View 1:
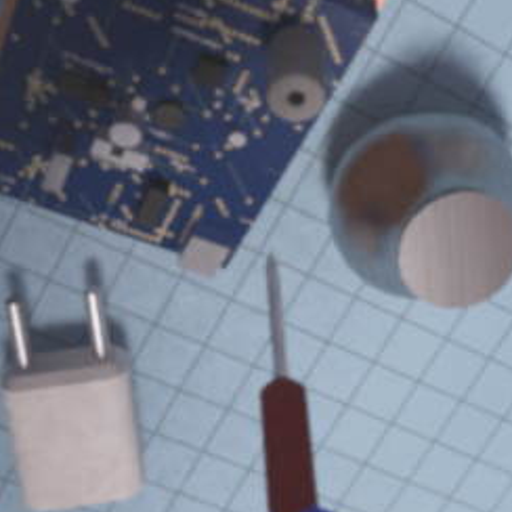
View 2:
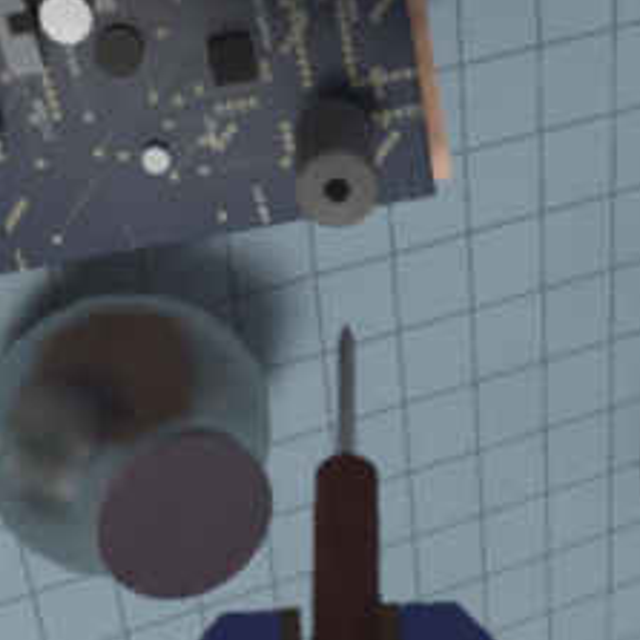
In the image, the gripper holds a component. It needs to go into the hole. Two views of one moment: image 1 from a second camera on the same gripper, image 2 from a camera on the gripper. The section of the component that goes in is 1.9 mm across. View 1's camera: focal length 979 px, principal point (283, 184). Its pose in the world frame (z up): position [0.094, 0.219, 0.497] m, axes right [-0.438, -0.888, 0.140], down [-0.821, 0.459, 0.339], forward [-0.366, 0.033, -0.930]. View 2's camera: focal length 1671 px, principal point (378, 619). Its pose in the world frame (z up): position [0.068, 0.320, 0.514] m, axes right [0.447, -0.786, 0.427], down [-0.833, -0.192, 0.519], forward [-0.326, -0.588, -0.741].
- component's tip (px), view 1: (270, 251)
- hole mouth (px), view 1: (296, 99)
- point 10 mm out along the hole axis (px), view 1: (295, 135)
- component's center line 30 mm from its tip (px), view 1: (287, 447)
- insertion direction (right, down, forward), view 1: [0.02, -0.65, 0.76]
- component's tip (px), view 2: (346, 324)
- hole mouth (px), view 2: (337, 191)
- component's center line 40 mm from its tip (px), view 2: (346, 619)
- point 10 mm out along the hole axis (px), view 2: (339, 228)
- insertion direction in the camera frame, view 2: [-0.05, -0.63, 0.78]
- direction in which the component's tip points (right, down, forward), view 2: [-0.01, -0.74, 0.68]
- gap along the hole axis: 38.6 mm
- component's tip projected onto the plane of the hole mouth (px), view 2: (335, 162)
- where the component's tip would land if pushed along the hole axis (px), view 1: (278, 90)

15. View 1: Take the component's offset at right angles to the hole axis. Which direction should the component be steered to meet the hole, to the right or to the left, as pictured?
It should be steered to the right.

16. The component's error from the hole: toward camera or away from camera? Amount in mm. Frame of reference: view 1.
Toward camera, 1.8 mm.

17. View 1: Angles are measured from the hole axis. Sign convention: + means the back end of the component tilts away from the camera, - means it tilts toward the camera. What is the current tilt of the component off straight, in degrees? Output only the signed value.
+6

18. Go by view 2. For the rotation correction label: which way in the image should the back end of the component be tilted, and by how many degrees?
Right, 2°

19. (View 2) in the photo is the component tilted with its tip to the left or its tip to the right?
right

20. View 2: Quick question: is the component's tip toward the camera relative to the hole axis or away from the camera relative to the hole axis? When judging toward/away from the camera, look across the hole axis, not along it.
toward

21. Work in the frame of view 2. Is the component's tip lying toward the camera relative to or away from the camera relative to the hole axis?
toward
